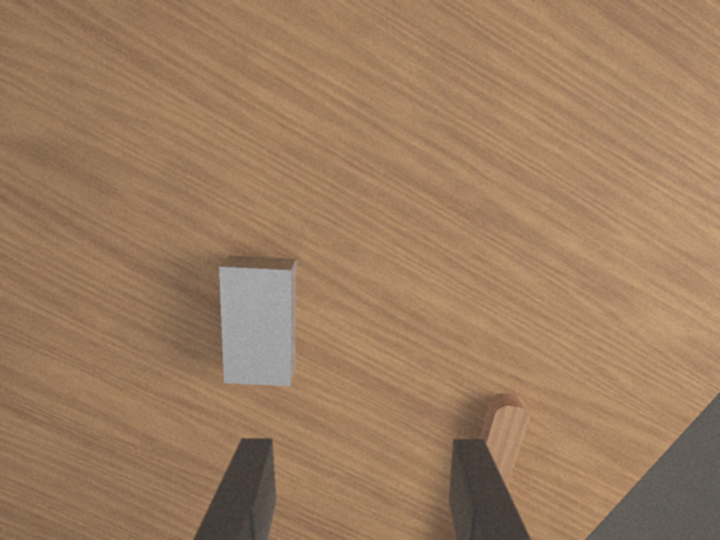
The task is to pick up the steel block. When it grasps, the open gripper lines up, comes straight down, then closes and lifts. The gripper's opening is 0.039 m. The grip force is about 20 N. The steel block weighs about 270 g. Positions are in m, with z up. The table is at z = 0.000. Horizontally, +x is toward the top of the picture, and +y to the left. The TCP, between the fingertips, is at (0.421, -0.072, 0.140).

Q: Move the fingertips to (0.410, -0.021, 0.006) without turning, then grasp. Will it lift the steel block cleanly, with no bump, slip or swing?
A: Yes

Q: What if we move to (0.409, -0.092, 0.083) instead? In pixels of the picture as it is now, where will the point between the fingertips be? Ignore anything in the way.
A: (422, 381)

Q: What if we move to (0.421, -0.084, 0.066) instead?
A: (396, 327)
